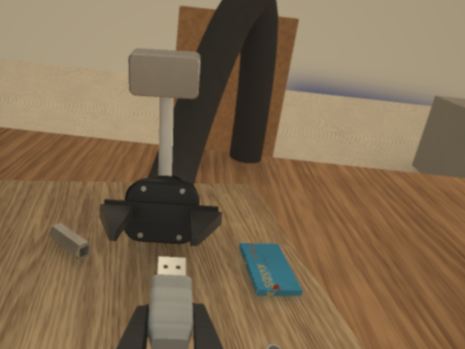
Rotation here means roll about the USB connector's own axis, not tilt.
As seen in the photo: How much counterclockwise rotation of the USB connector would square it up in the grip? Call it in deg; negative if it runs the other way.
6.7
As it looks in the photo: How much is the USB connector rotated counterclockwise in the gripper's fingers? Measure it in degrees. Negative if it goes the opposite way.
-6.7
